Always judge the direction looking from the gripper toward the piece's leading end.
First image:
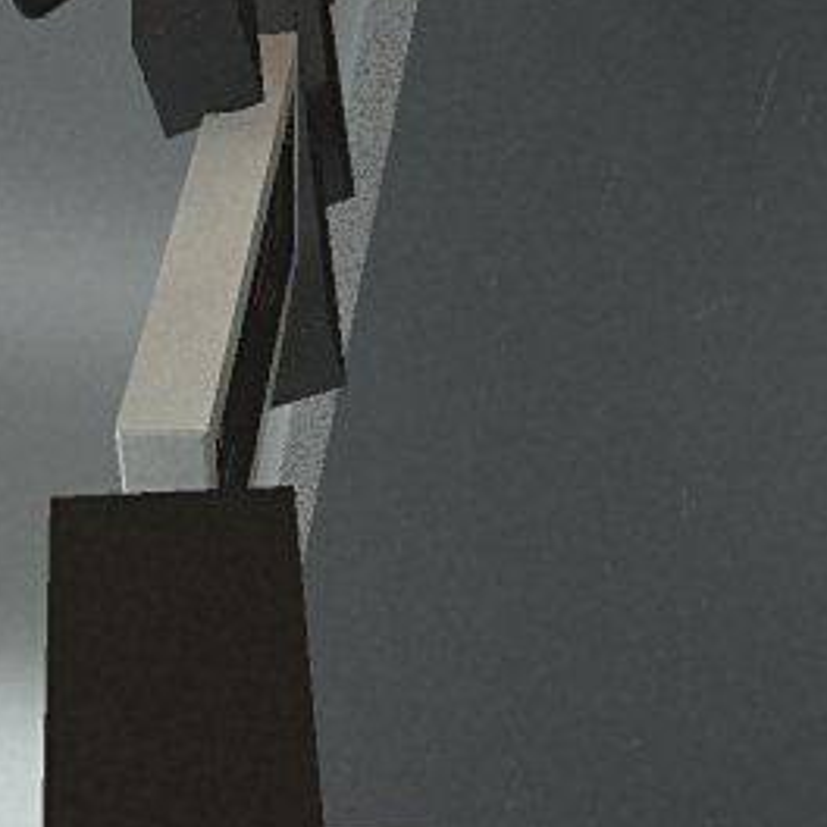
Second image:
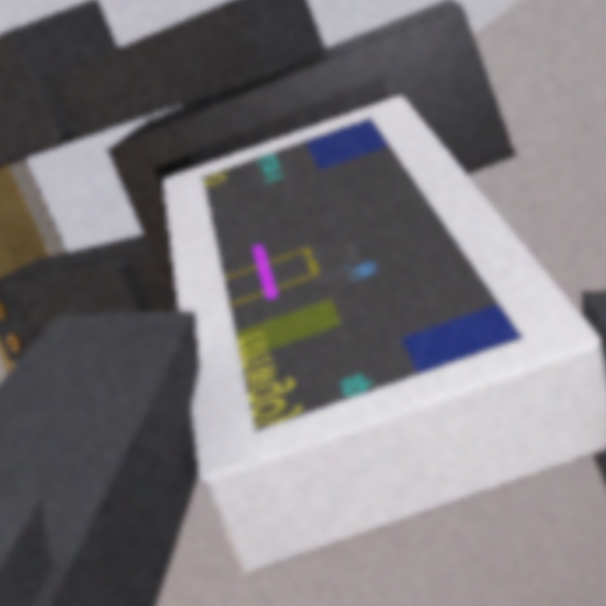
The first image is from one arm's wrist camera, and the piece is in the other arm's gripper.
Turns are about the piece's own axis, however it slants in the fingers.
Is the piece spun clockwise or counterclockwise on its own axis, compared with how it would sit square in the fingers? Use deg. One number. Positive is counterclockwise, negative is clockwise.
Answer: 14

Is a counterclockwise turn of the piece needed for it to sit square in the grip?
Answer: no
